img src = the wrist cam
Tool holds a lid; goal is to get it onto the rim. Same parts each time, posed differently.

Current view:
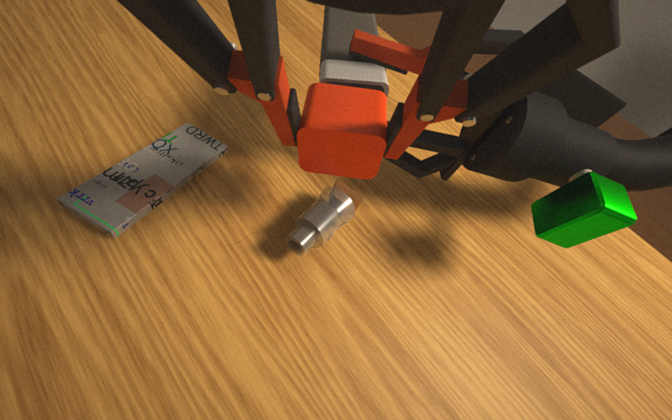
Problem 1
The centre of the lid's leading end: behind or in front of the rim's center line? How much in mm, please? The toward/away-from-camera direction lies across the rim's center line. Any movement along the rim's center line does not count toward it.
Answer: 0.3 mm in front

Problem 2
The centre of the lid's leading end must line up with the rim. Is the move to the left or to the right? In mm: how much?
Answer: 4.1 mm right

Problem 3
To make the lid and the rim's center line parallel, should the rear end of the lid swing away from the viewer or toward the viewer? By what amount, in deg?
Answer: 7 degrees toward

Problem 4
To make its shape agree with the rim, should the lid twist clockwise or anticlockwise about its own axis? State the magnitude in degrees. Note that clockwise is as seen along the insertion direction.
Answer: 0 degrees

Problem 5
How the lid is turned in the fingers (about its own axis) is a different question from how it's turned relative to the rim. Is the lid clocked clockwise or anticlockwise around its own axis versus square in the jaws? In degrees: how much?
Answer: 0 degrees

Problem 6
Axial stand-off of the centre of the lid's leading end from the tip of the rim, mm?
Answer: 7.4 mm

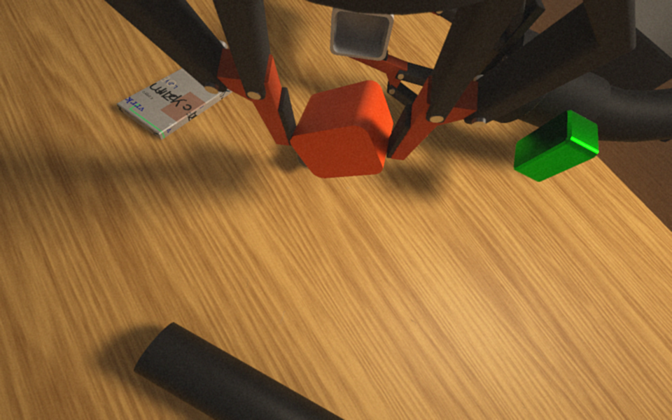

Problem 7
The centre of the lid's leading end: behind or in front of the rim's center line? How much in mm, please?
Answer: 7.1 mm behind

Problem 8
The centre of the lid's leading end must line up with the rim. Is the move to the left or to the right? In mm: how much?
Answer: 0.4 mm right

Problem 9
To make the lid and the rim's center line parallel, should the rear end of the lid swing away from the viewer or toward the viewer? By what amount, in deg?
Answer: 0 degrees

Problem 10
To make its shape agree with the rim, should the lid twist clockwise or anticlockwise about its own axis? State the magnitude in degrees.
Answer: 29 degrees clockwise

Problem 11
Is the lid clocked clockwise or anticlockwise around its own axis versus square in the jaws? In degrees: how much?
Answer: 29 degrees anticlockwise

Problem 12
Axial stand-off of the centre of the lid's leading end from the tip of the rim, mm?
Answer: 64.6 mm
